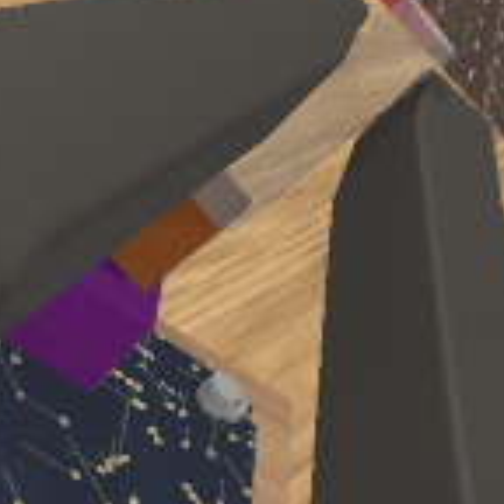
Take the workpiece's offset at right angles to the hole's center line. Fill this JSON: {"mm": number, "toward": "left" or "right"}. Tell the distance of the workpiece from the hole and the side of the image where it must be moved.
{"mm": 1.8, "toward": "left"}

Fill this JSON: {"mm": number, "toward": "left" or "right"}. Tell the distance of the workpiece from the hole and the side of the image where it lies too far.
{"mm": 1.8, "toward": "right"}

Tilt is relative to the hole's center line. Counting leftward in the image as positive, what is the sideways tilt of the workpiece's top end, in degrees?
-7°

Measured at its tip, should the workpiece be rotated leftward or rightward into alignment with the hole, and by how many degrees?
Rightward, 7°

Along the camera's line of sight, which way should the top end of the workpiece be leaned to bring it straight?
Toward the camera

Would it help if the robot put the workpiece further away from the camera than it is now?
Yes

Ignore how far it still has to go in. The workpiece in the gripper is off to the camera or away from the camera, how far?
To the camera, 3.2 mm.
